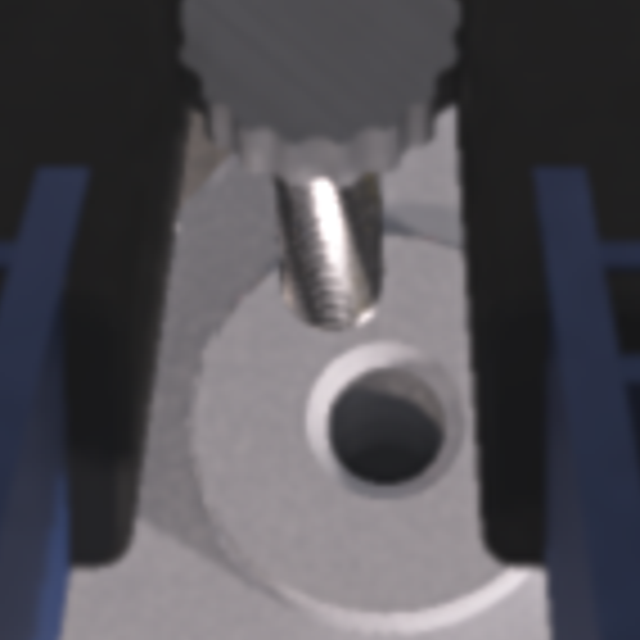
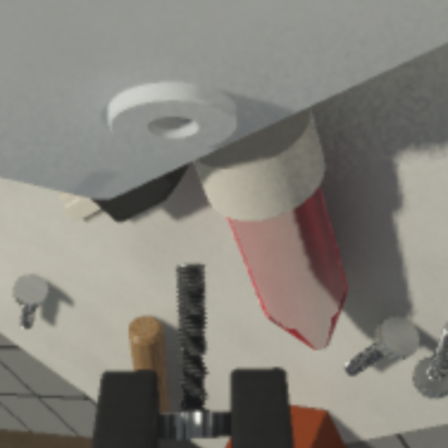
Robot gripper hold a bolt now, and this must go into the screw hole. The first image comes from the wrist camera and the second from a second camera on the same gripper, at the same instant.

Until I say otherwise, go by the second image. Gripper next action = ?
Tilt the bolt's tail end 6° toward the camera, pivoting on its tip. Move the bolt 2.6 mm left. Then push it straight in.

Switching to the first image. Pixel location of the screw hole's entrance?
(386, 420)

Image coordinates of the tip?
(332, 286)

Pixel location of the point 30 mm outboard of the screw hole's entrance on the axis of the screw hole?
(387, 236)

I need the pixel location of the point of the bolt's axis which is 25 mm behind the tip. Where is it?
(320, 40)

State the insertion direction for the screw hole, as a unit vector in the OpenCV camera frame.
[0.00, 0.46, 0.89]

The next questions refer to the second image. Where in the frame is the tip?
(190, 265)

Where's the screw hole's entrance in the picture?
(173, 127)

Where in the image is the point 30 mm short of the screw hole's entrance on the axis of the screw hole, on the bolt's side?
(174, 305)

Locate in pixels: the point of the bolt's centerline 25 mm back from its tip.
(194, 422)

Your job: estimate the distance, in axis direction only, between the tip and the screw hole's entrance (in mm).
23.6 mm

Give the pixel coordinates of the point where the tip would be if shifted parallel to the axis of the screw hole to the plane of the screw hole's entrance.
(188, 126)

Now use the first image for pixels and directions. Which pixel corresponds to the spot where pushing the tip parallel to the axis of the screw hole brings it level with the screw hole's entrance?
(337, 425)

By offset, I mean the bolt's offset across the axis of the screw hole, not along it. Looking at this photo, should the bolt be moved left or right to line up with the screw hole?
It should be moved right.

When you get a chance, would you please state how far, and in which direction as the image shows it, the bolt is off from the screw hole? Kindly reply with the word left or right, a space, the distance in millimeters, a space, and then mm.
left 2.6 mm
